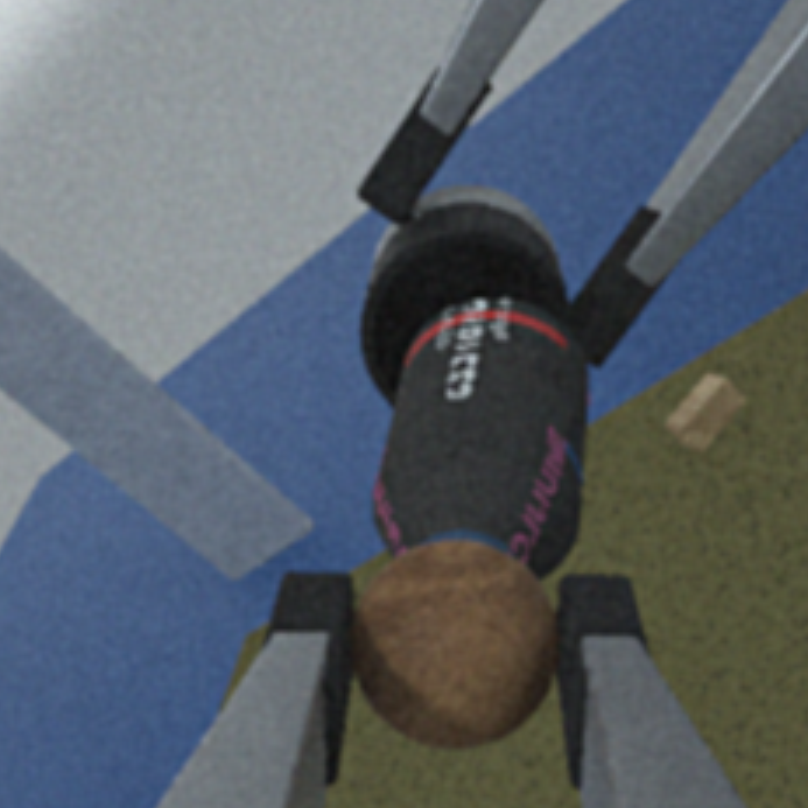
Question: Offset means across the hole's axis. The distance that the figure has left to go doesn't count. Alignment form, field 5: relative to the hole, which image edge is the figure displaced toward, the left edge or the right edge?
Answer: Right edge
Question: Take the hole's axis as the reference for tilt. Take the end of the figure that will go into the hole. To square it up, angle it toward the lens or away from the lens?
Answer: Away from the lens
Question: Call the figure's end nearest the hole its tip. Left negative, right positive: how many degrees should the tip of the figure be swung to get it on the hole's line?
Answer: -7°
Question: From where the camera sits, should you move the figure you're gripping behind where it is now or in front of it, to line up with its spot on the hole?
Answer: In front
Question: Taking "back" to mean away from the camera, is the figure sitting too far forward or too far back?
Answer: too far back
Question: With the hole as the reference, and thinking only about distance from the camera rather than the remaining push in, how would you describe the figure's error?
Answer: Further from the camera than the target
